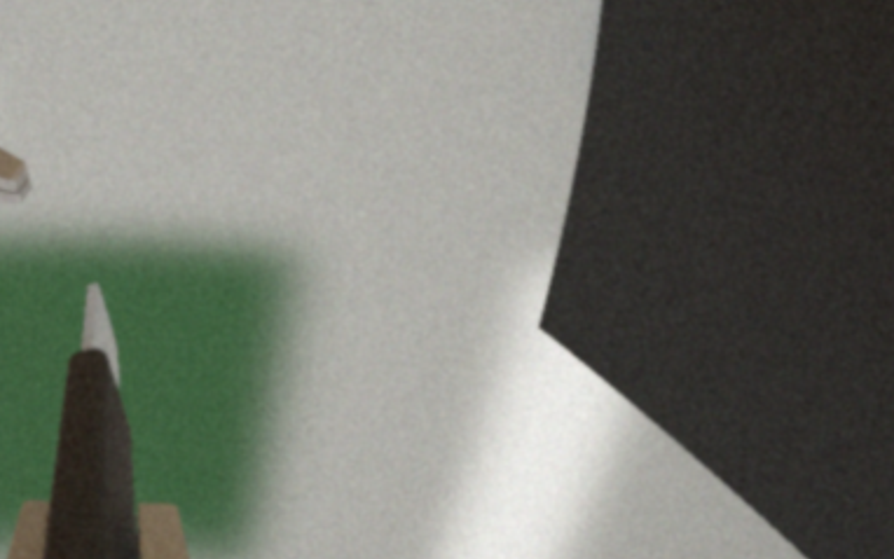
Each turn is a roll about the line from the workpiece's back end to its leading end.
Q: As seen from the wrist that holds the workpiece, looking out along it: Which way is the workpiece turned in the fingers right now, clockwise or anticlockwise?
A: anticlockwise
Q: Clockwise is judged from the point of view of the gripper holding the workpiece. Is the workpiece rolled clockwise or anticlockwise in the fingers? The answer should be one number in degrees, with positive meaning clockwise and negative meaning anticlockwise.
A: -18
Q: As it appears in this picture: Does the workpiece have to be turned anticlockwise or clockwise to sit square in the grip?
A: clockwise
